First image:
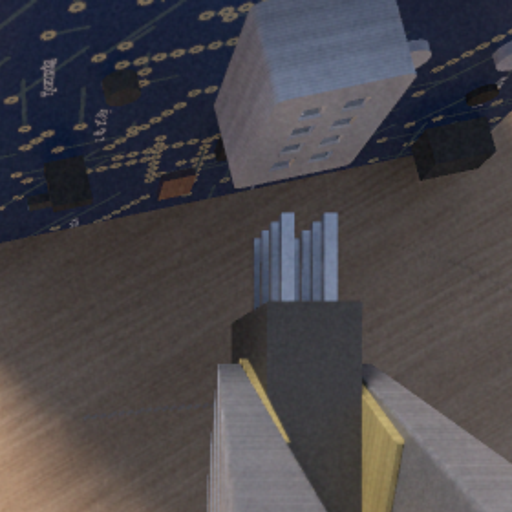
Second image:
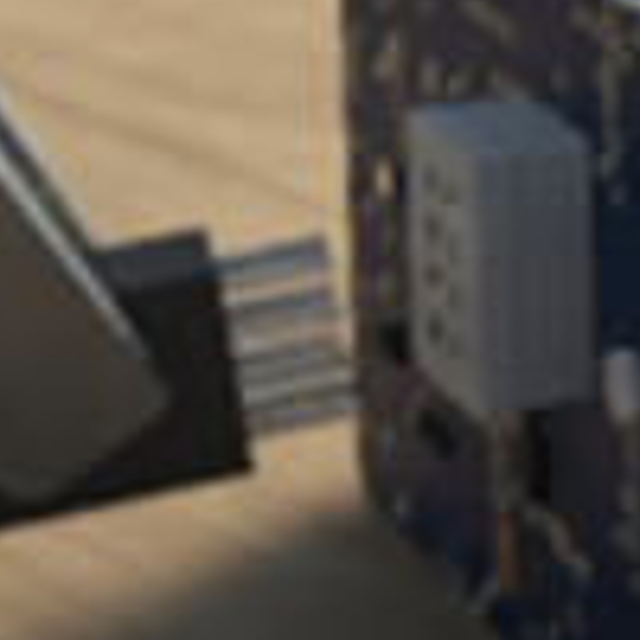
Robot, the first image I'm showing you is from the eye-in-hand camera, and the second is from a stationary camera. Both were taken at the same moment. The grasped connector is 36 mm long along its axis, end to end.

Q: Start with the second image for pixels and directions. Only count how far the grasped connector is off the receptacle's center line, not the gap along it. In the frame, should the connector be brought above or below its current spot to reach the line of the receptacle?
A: Above
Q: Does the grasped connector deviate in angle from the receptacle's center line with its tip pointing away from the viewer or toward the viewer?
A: toward
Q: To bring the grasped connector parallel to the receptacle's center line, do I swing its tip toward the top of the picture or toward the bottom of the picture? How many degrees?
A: down, 1°
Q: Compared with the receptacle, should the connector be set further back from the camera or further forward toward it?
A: Further forward
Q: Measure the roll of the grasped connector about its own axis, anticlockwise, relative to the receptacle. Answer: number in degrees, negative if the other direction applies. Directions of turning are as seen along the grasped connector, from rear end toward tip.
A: 0
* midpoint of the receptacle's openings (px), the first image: (316, 136)
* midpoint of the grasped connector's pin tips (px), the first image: (291, 227)
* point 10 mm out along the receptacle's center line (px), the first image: (336, 213)
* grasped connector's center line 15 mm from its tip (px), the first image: (291, 345)
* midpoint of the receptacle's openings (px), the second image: (442, 264)
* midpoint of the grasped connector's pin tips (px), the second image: (342, 324)
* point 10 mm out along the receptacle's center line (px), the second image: (344, 283)
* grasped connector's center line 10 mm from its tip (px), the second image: (238, 347)
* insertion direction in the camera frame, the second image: [0.88, -0.13, 0.45]
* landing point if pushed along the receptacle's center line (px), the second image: (428, 308)
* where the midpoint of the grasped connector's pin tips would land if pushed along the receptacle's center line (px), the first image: (275, 162)
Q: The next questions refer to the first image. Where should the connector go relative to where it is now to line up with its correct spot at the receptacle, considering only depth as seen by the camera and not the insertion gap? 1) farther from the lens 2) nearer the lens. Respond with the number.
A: 2
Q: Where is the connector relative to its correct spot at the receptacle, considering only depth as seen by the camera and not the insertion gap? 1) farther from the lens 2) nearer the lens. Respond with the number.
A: 1
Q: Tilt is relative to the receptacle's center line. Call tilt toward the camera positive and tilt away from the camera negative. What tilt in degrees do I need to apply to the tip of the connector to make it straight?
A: -3°
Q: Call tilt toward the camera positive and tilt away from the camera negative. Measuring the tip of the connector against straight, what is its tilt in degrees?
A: +3°
